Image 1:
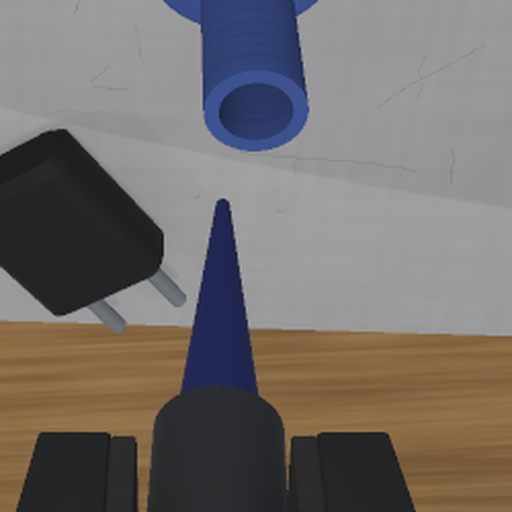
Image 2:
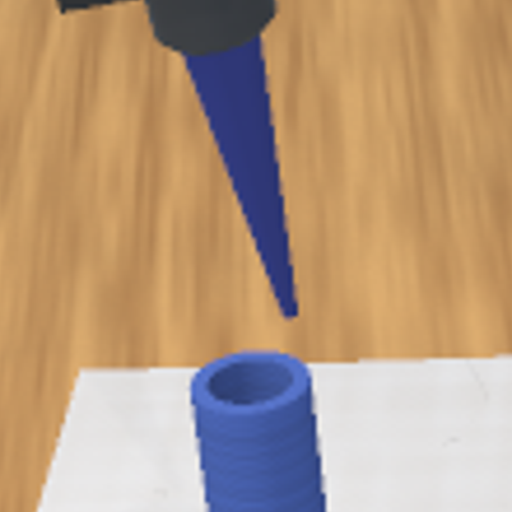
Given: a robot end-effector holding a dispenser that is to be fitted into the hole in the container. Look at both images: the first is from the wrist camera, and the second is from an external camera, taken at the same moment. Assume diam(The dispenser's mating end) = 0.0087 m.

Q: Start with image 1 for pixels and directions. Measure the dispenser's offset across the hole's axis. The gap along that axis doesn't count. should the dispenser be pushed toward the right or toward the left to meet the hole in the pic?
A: toward the right
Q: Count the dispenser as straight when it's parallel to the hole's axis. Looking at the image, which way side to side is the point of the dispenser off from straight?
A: Right
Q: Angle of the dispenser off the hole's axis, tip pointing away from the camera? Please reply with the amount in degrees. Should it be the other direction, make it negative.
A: 6
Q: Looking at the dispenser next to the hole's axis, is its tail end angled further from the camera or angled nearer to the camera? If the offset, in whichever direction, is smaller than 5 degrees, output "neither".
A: nearer
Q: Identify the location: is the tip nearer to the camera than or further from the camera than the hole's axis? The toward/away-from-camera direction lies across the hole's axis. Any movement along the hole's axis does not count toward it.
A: further
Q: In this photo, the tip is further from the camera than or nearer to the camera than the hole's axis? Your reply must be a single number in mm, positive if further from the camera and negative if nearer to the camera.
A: 5.5
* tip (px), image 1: [222, 204]
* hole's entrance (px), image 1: [256, 112]
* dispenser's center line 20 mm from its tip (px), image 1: [220, 318]
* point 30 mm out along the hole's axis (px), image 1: [271, 291]
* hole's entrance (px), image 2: [250, 381]
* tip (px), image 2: [290, 314]
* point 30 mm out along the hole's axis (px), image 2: [218, 138]
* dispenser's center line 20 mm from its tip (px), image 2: [249, 154]
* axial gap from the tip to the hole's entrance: 10.8 mm
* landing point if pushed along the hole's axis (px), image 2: [300, 399]
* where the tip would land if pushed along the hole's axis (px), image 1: [220, 146]
